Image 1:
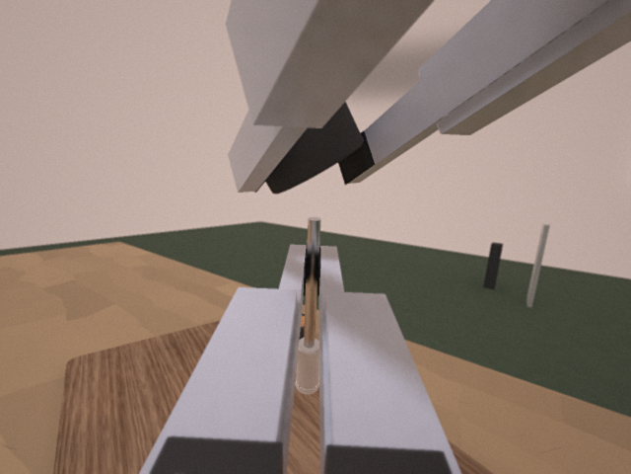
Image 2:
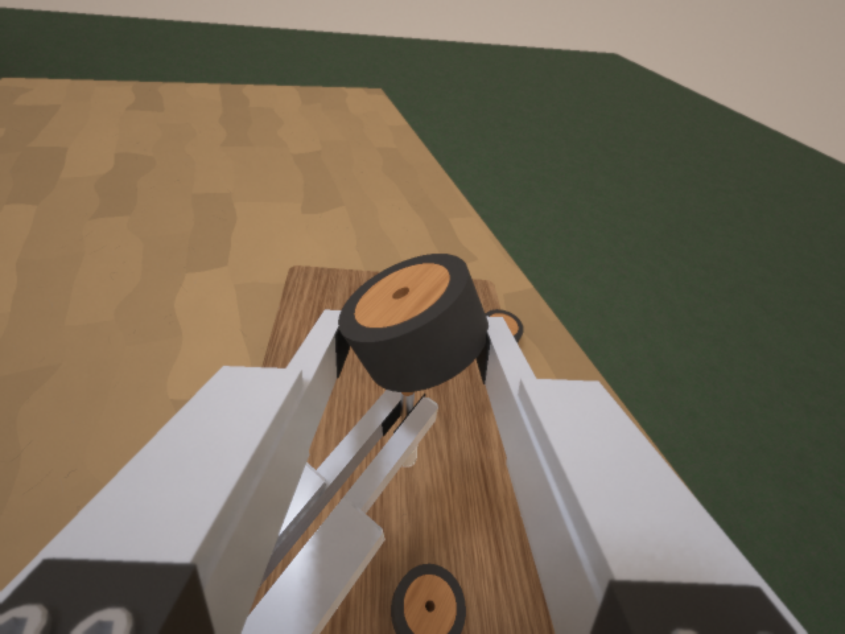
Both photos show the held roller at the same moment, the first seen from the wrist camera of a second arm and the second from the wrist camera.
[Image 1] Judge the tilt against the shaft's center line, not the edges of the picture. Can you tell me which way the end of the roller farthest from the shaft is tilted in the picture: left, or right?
Left

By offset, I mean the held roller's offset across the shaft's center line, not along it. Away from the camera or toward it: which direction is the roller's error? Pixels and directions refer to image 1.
Away from the camera.

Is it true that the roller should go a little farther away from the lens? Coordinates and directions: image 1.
No
